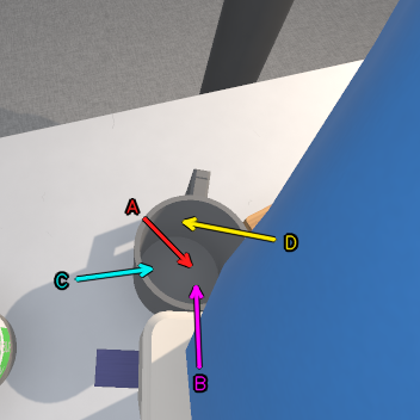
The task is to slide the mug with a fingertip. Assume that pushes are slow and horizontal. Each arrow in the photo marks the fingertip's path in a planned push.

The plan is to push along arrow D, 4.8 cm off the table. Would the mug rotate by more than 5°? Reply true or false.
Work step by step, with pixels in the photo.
The push goes from (274, 239) to (184, 222).
In the photo, it goes mostly left.
The center of mass is at (184, 258). Projected to the push's height, it's at (187, 252).
The push's line passes above the center of mass.
Pushing left, above the center of mass, turns it counterclockwise.
Answer: true
